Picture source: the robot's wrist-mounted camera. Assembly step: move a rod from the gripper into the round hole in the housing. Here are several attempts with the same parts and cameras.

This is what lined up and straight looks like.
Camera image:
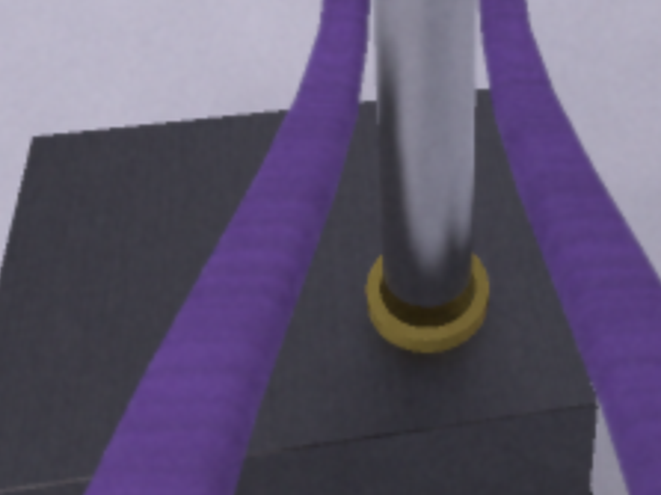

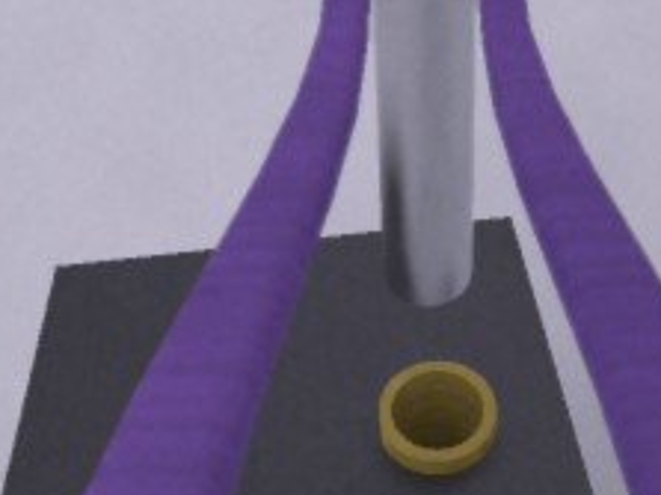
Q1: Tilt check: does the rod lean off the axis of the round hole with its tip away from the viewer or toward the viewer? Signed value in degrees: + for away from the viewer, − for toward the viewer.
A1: 7
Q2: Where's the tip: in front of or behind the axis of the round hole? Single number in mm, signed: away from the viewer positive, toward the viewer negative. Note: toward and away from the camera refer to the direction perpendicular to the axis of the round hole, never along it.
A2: 1
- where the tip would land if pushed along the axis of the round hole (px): [429, 402]

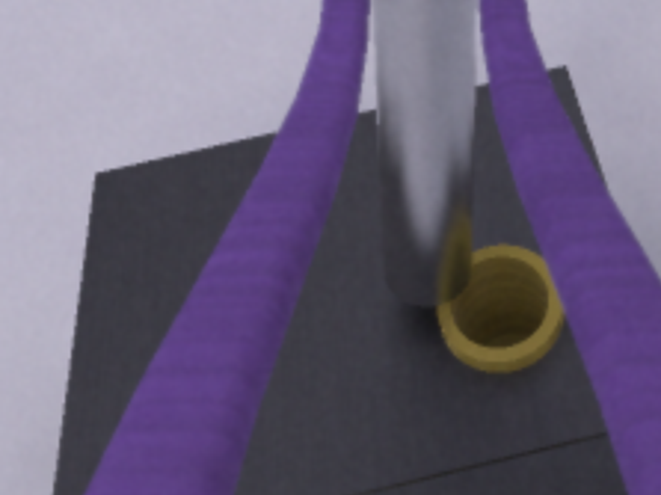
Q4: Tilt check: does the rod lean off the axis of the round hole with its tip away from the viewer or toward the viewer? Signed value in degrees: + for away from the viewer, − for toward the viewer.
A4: -4
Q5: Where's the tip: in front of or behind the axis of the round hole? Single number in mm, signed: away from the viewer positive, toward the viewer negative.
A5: 6
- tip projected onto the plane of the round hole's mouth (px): [429, 280]

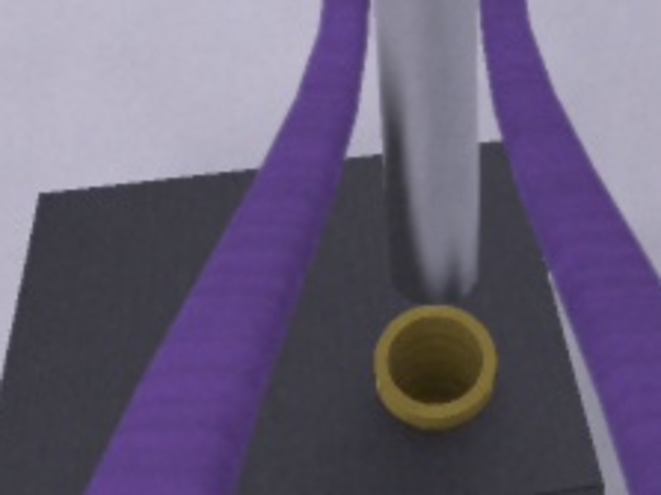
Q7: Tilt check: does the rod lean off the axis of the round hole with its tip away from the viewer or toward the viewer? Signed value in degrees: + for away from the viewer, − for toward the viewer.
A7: -2
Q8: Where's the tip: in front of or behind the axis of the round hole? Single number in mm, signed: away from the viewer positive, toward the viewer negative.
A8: 5
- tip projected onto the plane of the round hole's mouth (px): [435, 328]

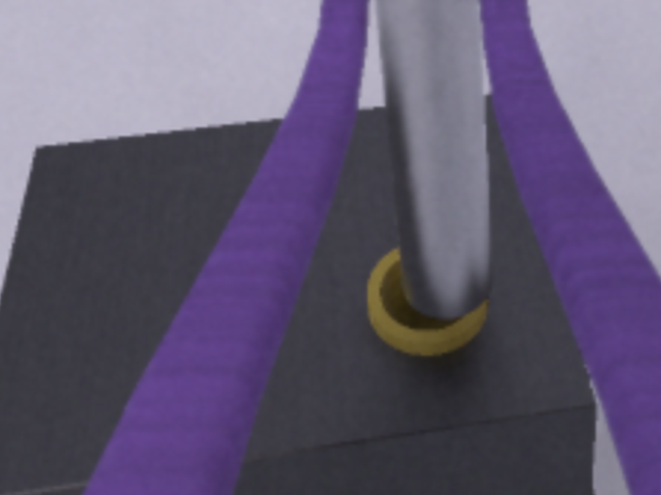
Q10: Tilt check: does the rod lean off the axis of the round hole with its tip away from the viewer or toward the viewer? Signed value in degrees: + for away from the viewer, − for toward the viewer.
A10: -2
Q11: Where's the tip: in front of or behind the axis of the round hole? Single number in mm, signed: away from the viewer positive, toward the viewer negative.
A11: -3
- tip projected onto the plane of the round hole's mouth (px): [448, 306]

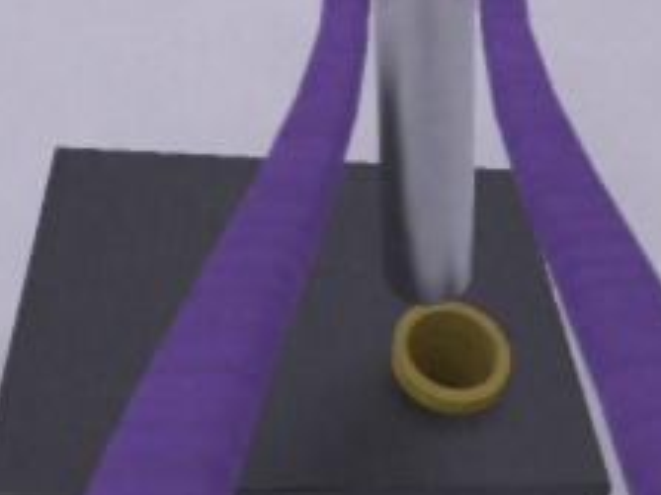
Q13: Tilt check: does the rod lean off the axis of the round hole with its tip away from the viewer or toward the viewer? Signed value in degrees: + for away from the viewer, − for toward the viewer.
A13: 8
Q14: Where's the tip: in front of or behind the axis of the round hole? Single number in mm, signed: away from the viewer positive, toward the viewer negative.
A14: -1
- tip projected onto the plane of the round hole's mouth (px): [410, 342]

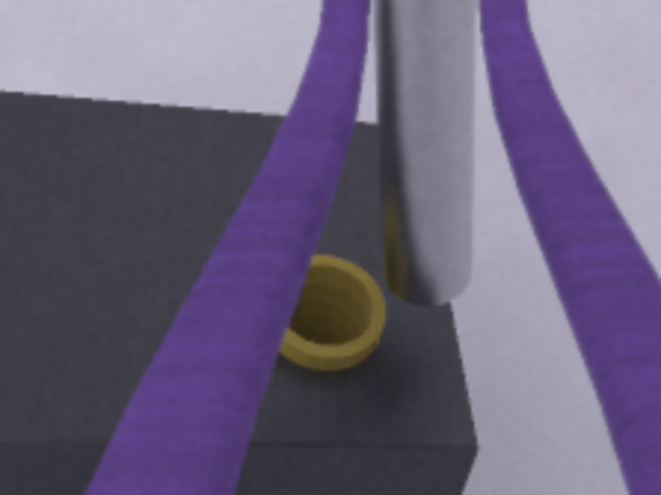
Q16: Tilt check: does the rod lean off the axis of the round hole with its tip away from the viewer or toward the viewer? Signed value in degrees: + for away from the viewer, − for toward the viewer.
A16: 6
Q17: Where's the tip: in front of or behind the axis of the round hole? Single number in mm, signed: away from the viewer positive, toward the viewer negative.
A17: 4
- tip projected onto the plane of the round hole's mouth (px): [416, 309]

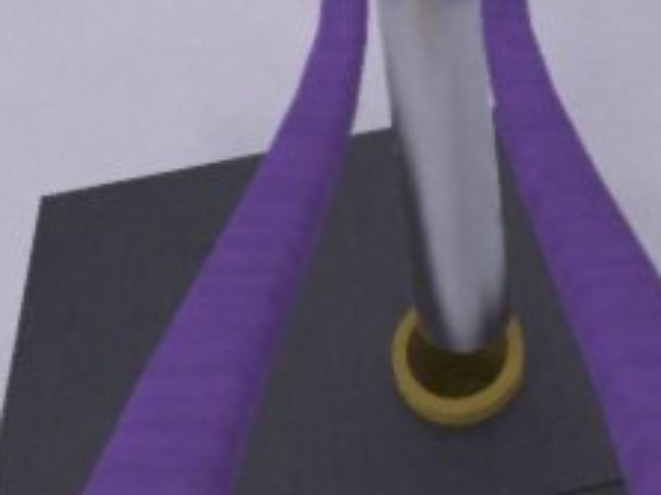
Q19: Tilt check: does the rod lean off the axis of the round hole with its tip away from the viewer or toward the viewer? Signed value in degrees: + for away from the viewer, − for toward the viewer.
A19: -15
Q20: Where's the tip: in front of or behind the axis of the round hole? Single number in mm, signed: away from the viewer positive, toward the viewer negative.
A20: 2
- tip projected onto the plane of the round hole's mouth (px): [465, 330]
